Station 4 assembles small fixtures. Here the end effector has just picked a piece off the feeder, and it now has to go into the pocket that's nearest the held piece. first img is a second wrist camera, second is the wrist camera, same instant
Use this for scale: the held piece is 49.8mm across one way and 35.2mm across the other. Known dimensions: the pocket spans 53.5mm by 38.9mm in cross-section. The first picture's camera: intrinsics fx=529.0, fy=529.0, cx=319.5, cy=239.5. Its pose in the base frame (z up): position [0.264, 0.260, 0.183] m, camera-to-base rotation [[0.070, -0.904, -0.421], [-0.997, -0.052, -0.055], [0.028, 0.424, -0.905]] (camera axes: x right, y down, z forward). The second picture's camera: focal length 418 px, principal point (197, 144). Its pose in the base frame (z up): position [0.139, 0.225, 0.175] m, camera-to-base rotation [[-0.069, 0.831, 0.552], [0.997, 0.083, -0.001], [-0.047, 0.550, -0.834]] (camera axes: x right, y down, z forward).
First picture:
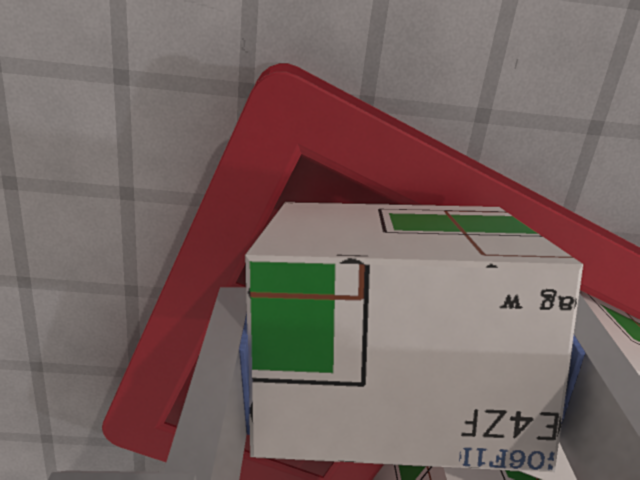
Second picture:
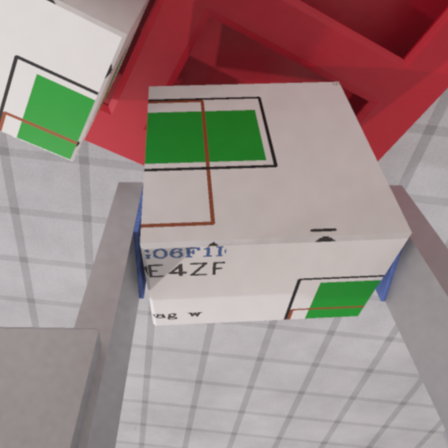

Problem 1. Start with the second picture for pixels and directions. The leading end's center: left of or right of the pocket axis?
Left
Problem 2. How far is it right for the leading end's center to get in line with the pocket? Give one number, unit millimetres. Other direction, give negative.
5.8
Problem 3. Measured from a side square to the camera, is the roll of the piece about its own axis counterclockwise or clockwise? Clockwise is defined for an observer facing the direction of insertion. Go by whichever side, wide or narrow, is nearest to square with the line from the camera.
Clockwise
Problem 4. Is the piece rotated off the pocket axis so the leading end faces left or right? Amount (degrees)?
4° left
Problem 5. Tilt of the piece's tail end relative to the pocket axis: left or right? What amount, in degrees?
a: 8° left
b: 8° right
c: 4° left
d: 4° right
d
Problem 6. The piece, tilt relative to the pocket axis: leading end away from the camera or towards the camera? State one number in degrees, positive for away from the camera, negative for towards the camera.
-12
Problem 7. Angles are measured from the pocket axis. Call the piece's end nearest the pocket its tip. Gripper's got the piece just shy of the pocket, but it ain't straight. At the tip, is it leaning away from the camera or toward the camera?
Toward
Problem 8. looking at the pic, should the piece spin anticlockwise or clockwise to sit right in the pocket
clockwise
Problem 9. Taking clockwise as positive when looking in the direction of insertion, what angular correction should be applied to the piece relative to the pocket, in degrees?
27°
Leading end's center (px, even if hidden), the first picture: (387, 275)
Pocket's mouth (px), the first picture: (361, 266)
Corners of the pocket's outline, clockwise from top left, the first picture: (301, 154), (489, 246), (410, 358), (234, 284)
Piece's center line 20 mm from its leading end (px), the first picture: (393, 304)
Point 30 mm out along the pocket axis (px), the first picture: (375, 334)
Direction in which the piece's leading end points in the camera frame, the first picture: [0.07, -0.24, 0.97]
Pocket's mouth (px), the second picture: (257, 115)
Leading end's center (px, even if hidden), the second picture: (239, 131)
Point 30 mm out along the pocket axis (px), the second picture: (266, 175)
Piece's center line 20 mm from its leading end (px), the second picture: (248, 184)
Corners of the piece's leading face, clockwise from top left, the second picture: (152, 87), (334, 82), (310, 167), (159, 172)
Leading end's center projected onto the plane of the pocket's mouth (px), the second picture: (238, 118)
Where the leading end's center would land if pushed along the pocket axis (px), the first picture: (383, 261)
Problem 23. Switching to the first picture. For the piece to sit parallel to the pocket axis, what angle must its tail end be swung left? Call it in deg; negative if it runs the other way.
-2
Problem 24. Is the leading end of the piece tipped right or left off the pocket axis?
Right
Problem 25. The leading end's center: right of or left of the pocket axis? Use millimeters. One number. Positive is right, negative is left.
5.8
